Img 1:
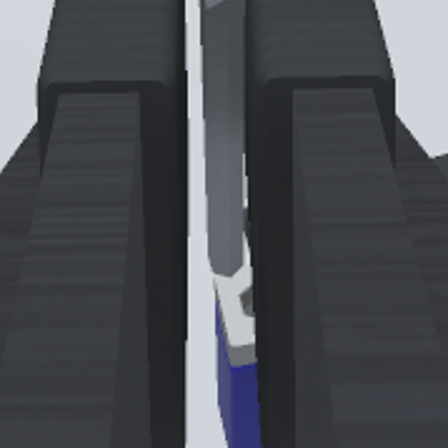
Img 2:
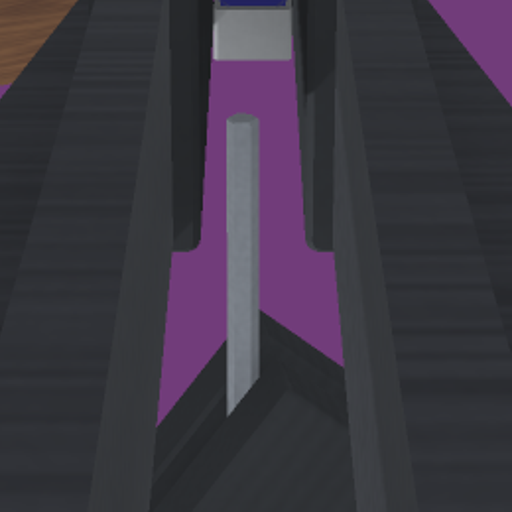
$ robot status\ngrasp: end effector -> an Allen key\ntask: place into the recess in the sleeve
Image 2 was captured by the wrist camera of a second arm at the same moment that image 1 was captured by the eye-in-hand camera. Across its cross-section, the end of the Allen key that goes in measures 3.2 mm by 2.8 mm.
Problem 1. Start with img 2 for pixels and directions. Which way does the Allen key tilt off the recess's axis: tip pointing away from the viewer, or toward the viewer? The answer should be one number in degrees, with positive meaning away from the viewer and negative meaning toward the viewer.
0
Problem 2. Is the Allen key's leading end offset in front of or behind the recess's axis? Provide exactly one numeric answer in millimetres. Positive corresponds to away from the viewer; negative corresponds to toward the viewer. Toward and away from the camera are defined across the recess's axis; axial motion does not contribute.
3
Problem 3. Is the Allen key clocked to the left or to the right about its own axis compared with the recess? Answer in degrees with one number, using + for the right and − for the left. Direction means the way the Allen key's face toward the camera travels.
-2
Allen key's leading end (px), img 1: [225, 261]
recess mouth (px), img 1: [258, 301]
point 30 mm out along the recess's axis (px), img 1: [262, 148]
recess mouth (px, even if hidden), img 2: [252, 49]
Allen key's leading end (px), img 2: [242, 117]
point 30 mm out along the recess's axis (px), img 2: [252, 341]
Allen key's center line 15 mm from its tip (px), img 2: [243, 261]
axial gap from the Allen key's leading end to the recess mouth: 8 mm
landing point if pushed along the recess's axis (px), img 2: [242, 41]
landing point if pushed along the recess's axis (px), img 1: [226, 297]
